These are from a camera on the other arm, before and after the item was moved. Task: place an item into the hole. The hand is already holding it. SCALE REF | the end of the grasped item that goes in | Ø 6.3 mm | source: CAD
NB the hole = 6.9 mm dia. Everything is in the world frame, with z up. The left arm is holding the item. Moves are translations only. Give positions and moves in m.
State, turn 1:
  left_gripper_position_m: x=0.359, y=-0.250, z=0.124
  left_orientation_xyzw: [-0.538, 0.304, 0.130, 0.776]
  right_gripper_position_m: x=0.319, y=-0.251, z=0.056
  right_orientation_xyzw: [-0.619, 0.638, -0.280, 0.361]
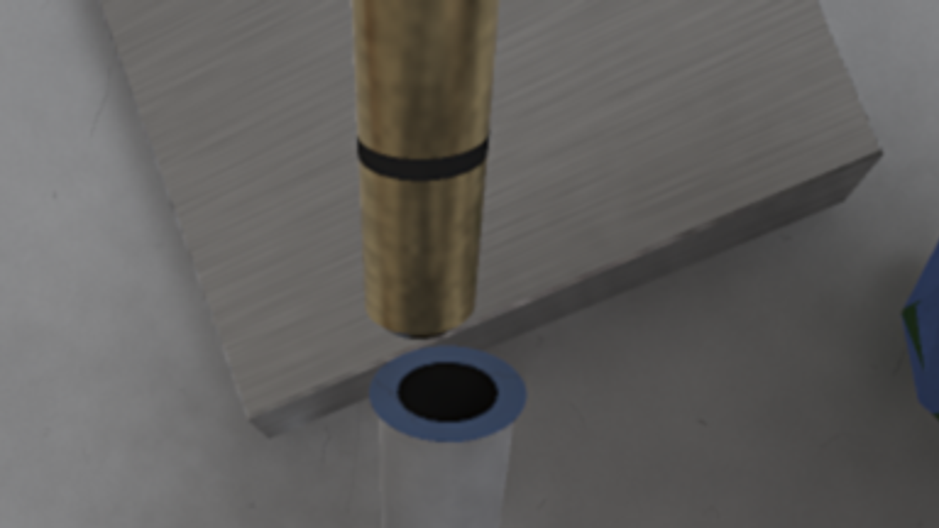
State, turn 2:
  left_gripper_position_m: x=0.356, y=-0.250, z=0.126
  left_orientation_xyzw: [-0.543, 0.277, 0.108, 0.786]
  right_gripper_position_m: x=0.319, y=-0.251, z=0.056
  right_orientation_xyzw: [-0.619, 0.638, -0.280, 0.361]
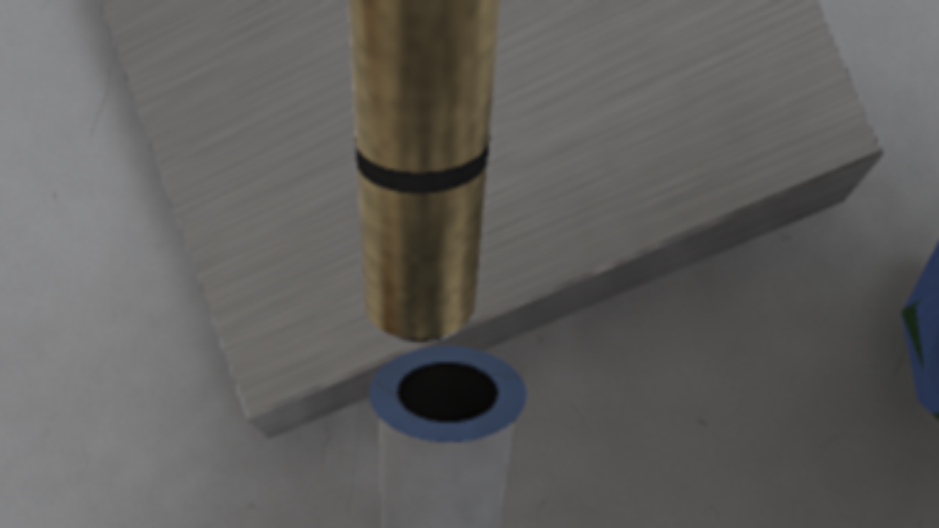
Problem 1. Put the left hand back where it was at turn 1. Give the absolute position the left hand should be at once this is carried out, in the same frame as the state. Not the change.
x=0.359, y=-0.250, z=0.124
